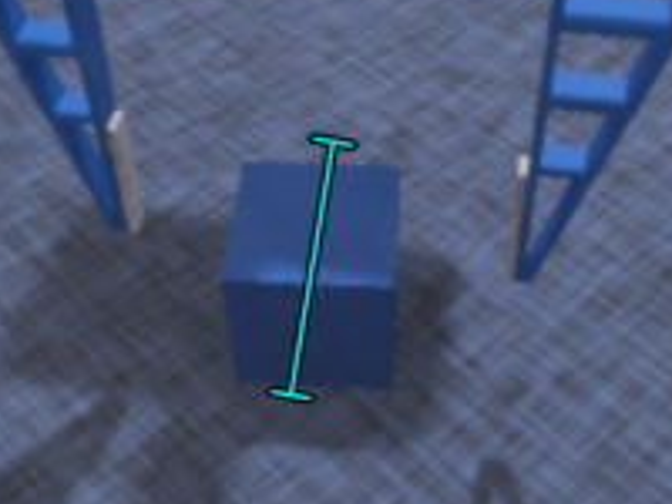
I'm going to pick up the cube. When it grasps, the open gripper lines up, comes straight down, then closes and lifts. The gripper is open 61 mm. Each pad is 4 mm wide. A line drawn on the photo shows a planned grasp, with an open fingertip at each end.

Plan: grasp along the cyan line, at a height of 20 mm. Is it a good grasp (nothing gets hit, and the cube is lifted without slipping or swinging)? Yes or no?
Yes
